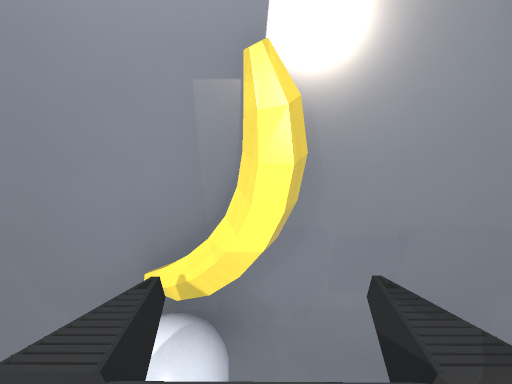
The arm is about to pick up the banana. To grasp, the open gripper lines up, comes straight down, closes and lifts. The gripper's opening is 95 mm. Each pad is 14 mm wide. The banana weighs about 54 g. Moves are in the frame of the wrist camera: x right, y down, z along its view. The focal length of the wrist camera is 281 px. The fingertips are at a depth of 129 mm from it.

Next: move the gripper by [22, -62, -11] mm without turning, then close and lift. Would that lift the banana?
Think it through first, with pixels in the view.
Open fingertips: [205, 150] and [432, 146]
Their height above the table: 7 mm
Way in: clear.
The fingers overlap it by 17 mm from their tips.
Width at the pads: 29 mm
Once gripped, the pads press on it about 10° from head-on.
Weight: about 54 g
Center of mass: [236, 219], 38 mm horizontally from the middle of where it's gripped
The pads can hold that.
Answer: Yes.
